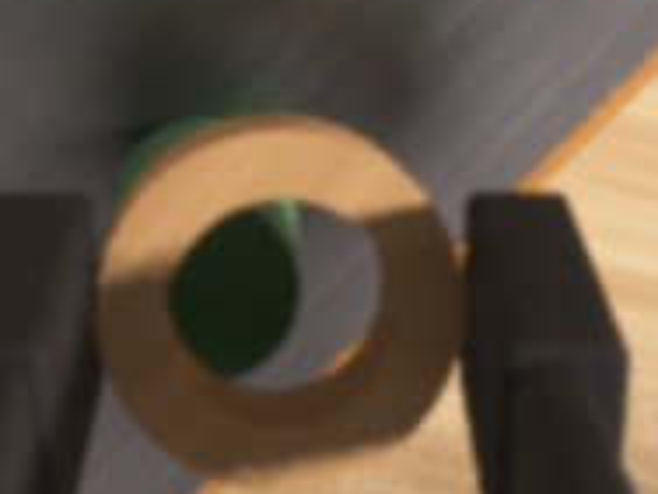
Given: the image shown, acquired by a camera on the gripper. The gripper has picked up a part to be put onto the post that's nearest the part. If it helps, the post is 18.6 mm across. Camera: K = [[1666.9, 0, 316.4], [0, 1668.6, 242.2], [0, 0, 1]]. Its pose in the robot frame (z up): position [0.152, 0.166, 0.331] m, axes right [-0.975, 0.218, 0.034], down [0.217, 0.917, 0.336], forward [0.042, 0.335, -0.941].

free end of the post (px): (197, 291)
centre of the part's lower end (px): (272, 284)
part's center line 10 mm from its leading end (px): (281, 311)
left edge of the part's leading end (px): (100, 281)
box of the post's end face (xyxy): [93, 193, 300, 385]
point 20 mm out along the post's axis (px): (188, 383)
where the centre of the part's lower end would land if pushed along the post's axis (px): (272, 271)
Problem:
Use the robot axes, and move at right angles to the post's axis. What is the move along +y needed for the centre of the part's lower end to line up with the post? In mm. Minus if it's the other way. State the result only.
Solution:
+0.3
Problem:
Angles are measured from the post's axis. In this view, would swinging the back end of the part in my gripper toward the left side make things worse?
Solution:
No
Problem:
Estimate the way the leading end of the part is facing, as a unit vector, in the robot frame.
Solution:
[0.10, 0.13, -0.99]
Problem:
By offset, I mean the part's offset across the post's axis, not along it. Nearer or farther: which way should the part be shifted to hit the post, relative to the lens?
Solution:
Farther
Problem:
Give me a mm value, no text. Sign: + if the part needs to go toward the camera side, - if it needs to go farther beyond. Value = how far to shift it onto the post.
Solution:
-2.1
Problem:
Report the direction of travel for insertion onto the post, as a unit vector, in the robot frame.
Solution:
[0.00, 0.00, -1.00]
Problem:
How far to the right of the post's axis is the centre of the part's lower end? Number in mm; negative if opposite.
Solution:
+6.7
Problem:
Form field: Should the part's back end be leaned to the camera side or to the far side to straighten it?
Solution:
The back end should be leaned 9° to the far side.
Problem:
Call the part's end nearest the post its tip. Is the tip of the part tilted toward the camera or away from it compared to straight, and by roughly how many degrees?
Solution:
Away from the camera, 9°
